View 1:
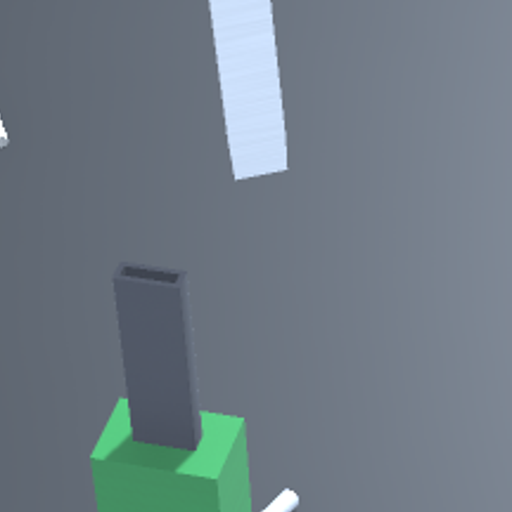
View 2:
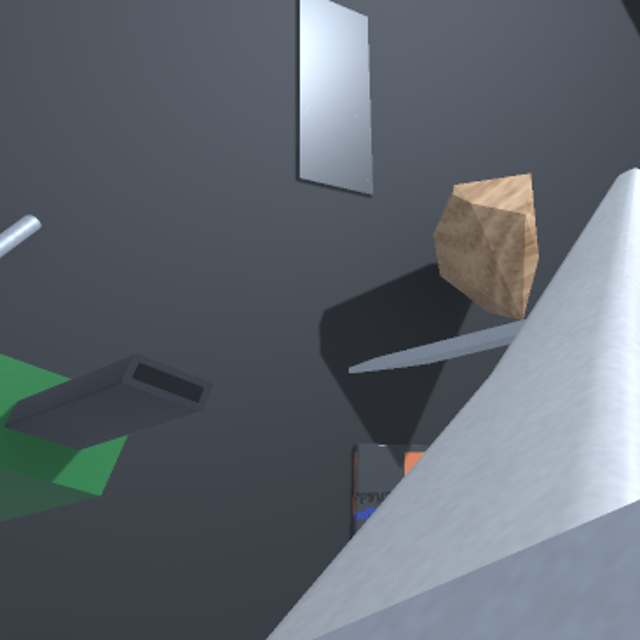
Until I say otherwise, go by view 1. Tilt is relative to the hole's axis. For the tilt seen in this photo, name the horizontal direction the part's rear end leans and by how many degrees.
Left, 3°

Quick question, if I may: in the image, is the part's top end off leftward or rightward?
It is off 3° leftward.

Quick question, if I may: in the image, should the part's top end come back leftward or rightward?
It should come back 3° rightward.

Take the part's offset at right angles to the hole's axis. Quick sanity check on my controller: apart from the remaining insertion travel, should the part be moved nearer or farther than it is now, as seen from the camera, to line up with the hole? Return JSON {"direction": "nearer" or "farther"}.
{"direction": "farther"}

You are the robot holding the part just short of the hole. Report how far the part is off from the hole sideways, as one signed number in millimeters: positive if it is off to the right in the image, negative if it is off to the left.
+23 mm

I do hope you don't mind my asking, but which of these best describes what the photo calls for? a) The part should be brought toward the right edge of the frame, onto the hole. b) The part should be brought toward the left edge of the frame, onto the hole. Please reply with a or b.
b

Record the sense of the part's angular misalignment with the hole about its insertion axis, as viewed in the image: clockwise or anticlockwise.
anticlockwise

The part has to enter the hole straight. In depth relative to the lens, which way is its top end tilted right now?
Toward the lens
